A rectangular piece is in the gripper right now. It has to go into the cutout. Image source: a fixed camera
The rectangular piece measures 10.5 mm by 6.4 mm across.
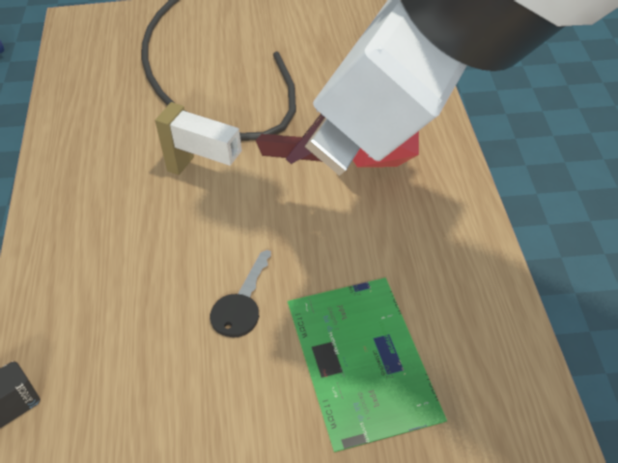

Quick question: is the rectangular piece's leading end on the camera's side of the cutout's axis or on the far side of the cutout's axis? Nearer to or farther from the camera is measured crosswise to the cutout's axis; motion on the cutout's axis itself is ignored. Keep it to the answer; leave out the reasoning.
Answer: Camera's side
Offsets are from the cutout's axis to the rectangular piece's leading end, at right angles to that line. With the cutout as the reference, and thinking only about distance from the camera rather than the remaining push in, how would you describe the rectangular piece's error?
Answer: Closer to the camera than the target
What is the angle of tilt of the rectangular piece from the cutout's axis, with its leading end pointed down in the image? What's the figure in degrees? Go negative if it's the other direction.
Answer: 10
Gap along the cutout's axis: 18.0 mm
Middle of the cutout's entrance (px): (234, 147)
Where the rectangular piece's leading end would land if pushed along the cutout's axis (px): (232, 135)
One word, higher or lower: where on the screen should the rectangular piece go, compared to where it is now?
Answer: lower
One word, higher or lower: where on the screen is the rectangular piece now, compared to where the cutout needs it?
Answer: higher
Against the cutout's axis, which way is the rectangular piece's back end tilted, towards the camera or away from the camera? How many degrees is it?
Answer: 17° towards
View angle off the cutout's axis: 65°
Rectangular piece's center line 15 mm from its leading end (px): (282, 146)
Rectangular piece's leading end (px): (261, 144)
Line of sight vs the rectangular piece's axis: 51°
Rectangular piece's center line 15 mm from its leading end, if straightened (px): (285, 152)
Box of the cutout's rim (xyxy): [230, 136, 238, 157]
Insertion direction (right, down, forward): [-0.90, -0.31, 0.31]
